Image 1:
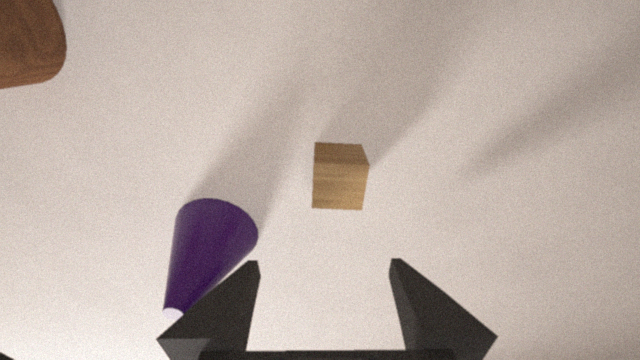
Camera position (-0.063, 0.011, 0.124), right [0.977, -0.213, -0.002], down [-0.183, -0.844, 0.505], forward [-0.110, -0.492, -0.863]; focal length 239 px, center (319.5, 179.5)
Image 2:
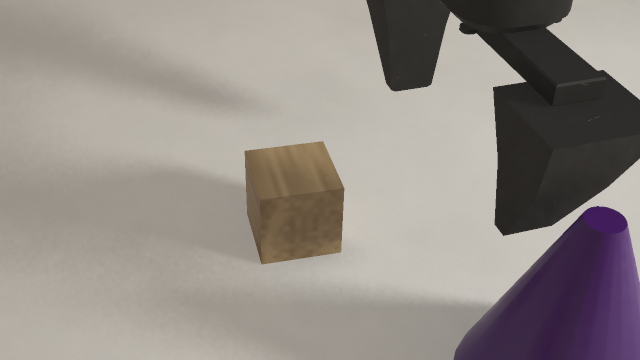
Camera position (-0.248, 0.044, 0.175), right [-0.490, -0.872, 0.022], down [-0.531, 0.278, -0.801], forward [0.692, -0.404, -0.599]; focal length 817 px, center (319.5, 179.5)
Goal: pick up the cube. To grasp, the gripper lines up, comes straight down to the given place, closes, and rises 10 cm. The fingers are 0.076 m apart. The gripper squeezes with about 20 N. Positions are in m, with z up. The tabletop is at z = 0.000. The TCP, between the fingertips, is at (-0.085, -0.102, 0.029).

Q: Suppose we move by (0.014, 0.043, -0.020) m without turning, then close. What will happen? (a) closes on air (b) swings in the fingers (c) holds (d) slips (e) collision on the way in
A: c

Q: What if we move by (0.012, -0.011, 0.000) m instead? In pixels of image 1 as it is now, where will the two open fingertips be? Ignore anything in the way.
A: (284, 276) and (411, 275)
